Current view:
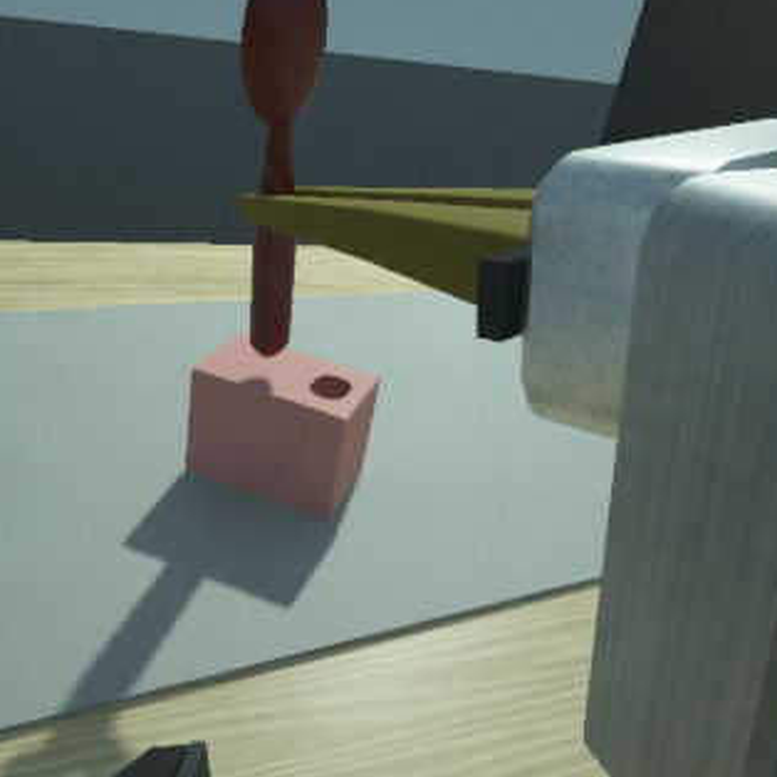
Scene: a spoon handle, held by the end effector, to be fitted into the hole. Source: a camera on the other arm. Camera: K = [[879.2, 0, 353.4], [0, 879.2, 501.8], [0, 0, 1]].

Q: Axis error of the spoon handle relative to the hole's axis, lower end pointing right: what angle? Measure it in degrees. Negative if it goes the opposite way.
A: 3
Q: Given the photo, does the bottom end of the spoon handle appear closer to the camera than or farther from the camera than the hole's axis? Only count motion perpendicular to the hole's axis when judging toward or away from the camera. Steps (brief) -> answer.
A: Lower end at (269, 351), hole at (330, 387)
Gap along the axis ≈ 7.0 mm
Pushed straight in, it lands at (266, 370)
Its miss has a component of 6.5 px farther from the camera
Scale that way ≈ 1.46 px/mm
Offset = 6.5 / 1.46 = 4.5 mm
Answer: Farther
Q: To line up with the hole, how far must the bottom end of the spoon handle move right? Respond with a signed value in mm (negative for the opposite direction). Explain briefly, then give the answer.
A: Lower end at (269, 351), hole at (330, 387)
Gap along the axis ≈ 7.0 mm
Pushed straight in, it lands at (266, 370)
Its miss has a component of 65.8 px left
Scale that way ≈ 3.09 px/mm
Offset = 65.8 / 3.09 = 21.3 mm
Answer: 21.3
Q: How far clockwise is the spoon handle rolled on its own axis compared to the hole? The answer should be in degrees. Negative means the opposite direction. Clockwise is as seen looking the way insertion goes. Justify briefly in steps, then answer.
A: Across its lower end, its midline runs from (259, 355) to (279, 347)
Matched to the hole, that would run from (263, 357) to (274, 344)
So it's rolled about 26° clockwise
Answer: 26
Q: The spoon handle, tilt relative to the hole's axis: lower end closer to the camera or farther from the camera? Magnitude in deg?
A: Farther, 8 degrees
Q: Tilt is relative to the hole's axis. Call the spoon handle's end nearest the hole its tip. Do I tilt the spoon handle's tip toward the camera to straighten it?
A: Yes.
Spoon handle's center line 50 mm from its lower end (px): (276, 203)
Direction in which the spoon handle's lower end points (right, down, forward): [-0.11, 0.71, 0.69]
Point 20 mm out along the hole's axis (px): (340, 330)
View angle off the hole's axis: 62 degrees
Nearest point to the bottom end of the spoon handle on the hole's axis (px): (334, 367)
